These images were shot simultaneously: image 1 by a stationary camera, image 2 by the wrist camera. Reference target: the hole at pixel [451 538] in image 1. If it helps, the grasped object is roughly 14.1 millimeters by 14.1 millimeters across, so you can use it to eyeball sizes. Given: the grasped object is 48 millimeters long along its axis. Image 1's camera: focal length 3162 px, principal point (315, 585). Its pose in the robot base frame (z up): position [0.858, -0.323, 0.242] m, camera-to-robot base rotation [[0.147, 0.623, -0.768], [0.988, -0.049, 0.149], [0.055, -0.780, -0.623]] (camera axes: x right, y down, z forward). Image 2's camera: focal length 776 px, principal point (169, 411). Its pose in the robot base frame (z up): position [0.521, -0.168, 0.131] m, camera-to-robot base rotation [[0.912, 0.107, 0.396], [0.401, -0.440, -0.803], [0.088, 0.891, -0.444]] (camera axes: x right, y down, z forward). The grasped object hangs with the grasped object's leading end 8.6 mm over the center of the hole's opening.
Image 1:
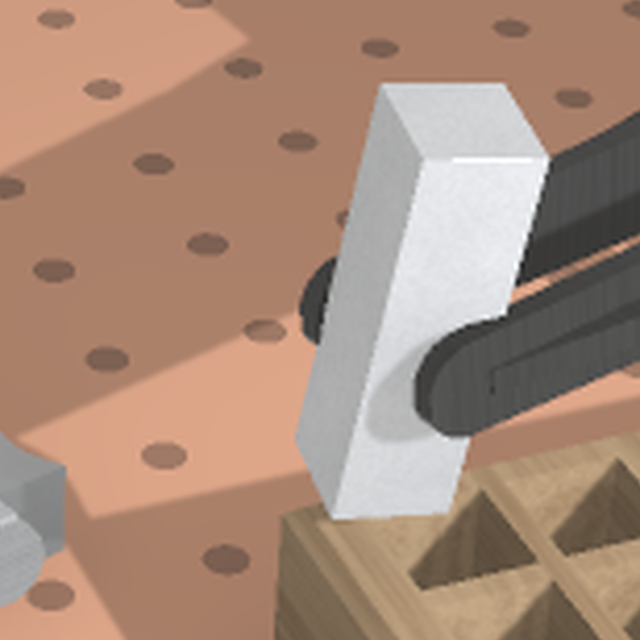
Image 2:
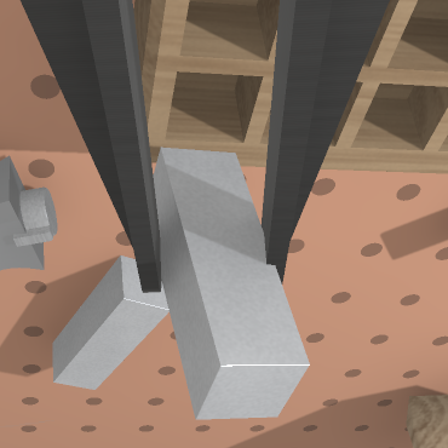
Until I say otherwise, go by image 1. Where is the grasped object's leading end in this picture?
(370, 476)
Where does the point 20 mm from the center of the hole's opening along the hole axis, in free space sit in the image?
(466, 396)
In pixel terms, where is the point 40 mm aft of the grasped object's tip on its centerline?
(447, 183)
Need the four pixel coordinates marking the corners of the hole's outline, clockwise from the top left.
(364, 514), (481, 487), (540, 562), (420, 591)
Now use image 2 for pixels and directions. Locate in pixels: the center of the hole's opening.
(212, 109)
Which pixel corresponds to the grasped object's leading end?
(188, 181)
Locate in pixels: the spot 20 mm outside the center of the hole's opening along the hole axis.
(225, 194)
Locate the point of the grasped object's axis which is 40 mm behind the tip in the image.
(239, 352)
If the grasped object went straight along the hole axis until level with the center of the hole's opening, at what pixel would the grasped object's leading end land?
(184, 146)
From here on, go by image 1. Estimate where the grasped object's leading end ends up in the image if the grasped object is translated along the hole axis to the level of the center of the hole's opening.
(365, 536)
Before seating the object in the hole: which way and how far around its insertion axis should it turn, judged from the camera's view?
counterclockwise 6.3°
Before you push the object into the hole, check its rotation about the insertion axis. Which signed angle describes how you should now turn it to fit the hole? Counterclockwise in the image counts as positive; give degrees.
+6.3°
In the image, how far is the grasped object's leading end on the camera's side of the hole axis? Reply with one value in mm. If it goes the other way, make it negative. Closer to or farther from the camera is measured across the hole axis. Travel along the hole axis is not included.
+1.2
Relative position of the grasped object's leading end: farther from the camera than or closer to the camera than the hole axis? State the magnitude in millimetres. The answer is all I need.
Closer, 1.2 mm
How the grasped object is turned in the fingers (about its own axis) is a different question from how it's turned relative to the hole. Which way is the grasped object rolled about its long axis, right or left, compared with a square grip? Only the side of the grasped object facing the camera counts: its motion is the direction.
Left
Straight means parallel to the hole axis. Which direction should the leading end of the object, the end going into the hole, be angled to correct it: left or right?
right
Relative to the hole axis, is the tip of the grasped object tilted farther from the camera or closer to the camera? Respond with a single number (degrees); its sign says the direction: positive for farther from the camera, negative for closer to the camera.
+1.1
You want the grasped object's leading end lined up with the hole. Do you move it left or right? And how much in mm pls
Right, 9.8 mm
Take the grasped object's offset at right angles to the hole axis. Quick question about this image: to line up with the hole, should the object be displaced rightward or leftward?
It should be displaced rightward.
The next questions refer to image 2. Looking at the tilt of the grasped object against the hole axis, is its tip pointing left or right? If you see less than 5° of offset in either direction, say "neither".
Left
